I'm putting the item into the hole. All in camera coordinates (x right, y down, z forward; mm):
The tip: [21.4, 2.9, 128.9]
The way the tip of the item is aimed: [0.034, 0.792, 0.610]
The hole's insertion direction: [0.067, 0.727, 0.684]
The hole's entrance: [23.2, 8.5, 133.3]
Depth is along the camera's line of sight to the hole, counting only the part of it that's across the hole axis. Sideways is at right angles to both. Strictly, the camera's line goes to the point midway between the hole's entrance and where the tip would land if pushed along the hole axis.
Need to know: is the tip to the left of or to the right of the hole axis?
left

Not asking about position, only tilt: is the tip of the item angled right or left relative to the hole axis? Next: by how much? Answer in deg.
0.9 degrees left

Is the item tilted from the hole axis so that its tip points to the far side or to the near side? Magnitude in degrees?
5.9 degrees to the near side

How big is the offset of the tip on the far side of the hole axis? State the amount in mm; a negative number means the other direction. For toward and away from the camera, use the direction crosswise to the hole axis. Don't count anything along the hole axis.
0.5
